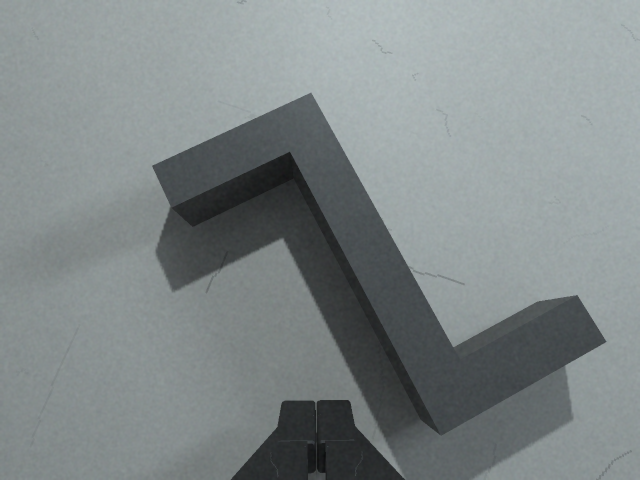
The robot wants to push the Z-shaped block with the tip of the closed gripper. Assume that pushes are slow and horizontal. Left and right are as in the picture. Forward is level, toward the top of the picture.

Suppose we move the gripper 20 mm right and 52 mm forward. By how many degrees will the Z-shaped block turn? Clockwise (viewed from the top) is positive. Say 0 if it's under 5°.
-22
